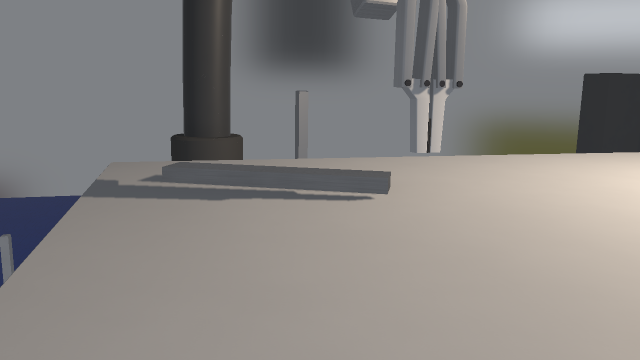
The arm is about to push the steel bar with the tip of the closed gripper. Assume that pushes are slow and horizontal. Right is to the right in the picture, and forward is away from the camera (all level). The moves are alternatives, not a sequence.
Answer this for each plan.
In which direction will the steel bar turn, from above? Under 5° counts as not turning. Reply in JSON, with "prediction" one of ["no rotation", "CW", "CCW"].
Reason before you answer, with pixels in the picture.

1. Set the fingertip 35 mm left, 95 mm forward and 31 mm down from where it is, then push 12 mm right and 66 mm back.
Center of mass: (275, 176)
Path: (365, 172) to (387, 185)
Looking along the push, its line passes 85 mm left of the center of mass.
Pushing on the left turns it clockwise.
Answer: {"prediction": "CW"}

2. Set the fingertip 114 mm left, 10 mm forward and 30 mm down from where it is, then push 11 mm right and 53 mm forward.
Center of mass: (275, 176)
Path: (270, 187) to (288, 176)
Looking along the push, its line passes 9 mm right of the center of mass.
Pushing on the right turns it counterclockwise.
Answer: {"prediction": "CCW"}

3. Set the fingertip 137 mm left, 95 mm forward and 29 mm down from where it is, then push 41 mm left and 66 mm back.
Center of mass: (275, 176)
Path: (254, 168) to (192, 180)
Looking along the push, its line passes 41 mm right of the center of mass.
Pushing on the right turns it counterclockwise.
Answer: {"prediction": "CCW"}

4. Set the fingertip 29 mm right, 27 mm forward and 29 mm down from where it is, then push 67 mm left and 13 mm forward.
Center of mass: (275, 176)
Path: (452, 184) to (365, 180)
The line of the push goes through the center of mass.
That leaves almost no lever to turn it.
Answer: {"prediction": "no rotation"}

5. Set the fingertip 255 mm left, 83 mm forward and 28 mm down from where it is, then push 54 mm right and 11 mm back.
Center of mass: (275, 176)
Path: (121, 167) to (178, 170)
Looking along the push, its line passes 1 mm right of the center of mass.
That leaves almost no lever to turn it.
Answer: {"prediction": "no rotation"}
